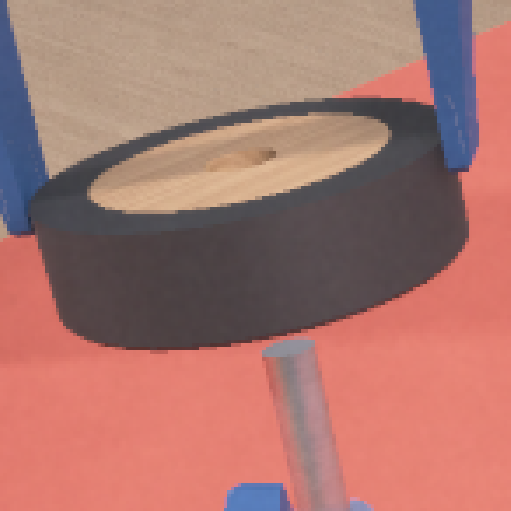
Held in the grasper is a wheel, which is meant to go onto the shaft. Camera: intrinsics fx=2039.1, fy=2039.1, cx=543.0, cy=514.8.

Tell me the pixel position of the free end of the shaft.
(288,347)
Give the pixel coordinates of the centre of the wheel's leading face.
(266,271)
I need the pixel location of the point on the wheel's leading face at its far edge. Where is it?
(254,216)
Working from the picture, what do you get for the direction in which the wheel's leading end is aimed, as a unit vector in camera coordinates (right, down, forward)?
[0.16, 0.89, 0.43]
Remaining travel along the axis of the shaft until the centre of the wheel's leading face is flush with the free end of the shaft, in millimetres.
11.8 mm
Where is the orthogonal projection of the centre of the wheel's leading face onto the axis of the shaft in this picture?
(268,260)
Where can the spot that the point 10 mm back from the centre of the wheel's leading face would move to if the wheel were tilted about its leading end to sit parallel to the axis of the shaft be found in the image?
(249,194)
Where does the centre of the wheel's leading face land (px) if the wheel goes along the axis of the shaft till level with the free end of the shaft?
(286,360)
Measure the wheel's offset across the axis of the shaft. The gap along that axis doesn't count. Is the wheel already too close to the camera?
Yes
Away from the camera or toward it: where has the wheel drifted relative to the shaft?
Toward it
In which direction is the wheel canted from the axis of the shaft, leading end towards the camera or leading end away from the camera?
away
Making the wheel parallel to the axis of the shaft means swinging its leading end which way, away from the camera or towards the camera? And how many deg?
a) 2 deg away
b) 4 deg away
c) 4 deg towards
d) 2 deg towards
d
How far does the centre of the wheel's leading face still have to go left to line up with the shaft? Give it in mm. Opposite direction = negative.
-0.6
